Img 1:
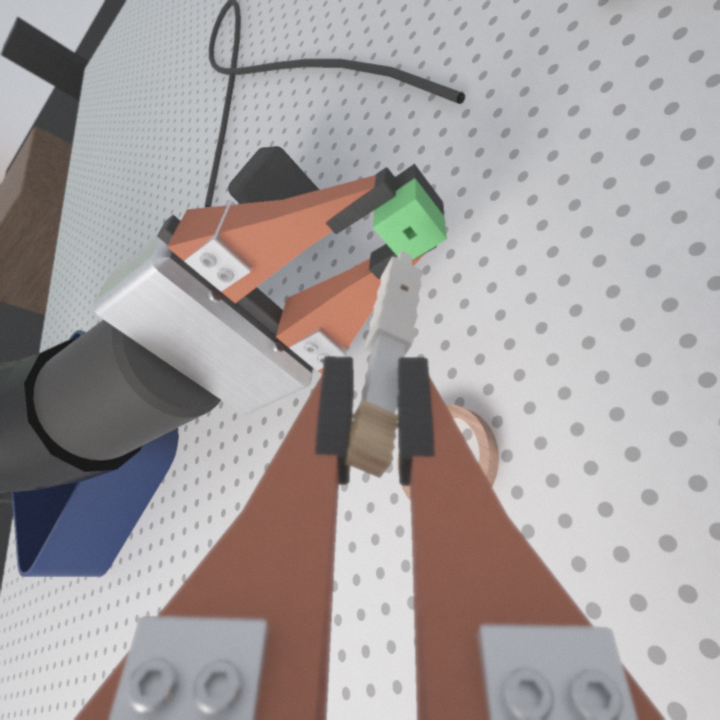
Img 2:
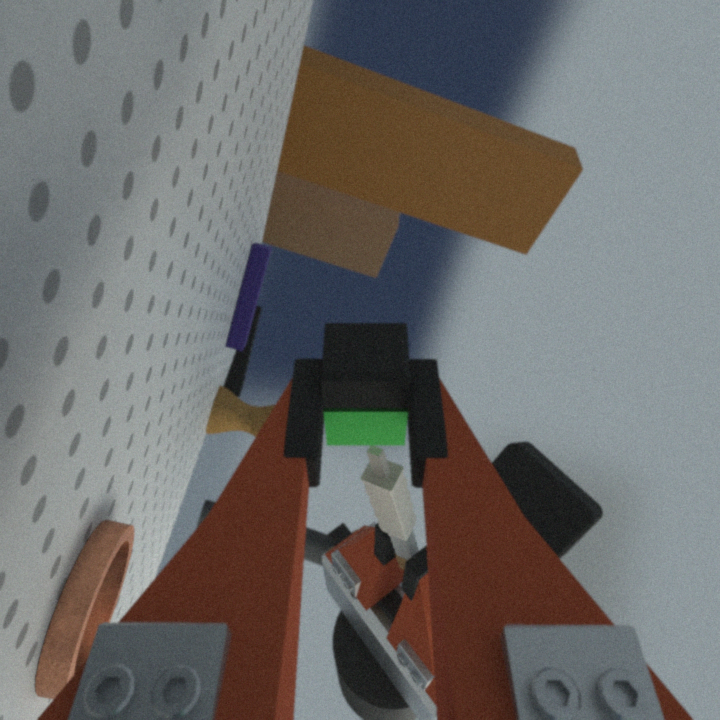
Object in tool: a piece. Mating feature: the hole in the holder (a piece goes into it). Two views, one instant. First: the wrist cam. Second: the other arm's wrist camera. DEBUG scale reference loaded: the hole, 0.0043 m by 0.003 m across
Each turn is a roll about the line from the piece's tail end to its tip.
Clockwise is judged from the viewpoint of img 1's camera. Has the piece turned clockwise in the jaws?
Yes
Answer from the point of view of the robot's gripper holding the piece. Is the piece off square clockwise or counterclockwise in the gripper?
Clockwise
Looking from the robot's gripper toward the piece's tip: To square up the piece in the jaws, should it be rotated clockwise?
No
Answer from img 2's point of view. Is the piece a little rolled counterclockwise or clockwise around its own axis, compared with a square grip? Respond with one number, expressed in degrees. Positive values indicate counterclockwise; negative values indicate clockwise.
25
